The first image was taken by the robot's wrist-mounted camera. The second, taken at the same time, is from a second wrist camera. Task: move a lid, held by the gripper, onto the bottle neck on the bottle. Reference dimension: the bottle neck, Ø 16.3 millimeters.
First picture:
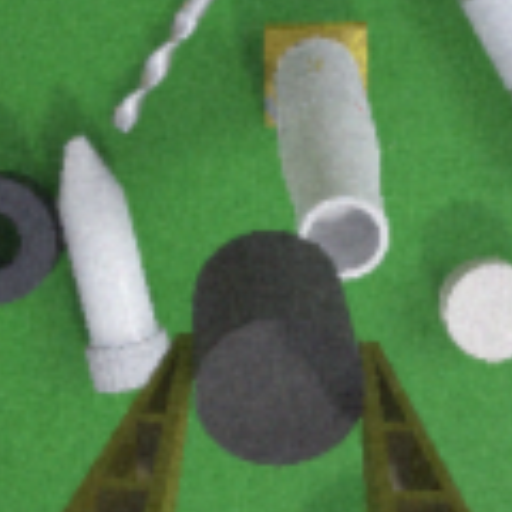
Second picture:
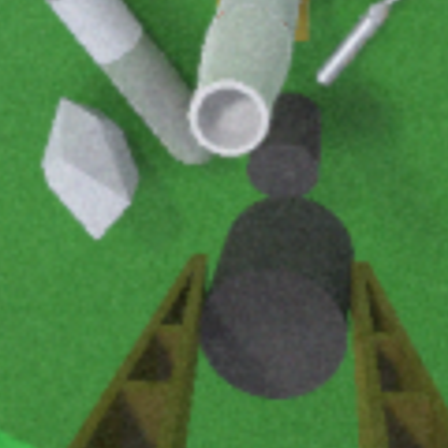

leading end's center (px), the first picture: (268, 297)
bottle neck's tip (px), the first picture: (343, 238)
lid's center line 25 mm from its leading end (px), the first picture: (279, 385)
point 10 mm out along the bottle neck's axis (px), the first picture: (347, 263)
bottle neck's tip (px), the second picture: (228, 118)
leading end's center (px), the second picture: (289, 254)
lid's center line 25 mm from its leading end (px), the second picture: (273, 328)
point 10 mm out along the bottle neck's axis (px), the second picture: (223, 137)
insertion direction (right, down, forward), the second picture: [0.07, -0.38, 0.92]
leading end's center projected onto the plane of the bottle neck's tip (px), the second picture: (299, 162)
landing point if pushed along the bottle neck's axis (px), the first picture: (264, 192)

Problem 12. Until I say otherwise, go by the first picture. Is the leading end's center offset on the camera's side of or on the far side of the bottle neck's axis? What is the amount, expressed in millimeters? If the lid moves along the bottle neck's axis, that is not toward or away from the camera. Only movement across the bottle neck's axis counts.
camera's side, 11 mm

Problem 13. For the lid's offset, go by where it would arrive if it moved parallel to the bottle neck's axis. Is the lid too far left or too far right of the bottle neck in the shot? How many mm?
Left, 13 mm
